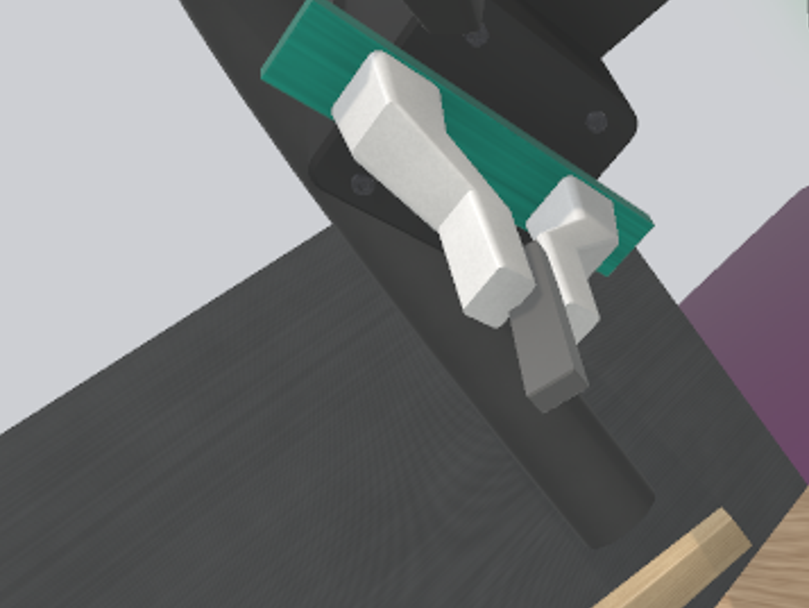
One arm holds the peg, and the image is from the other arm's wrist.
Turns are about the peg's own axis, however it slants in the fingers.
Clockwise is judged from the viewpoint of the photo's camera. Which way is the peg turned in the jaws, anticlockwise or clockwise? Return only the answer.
Clockwise
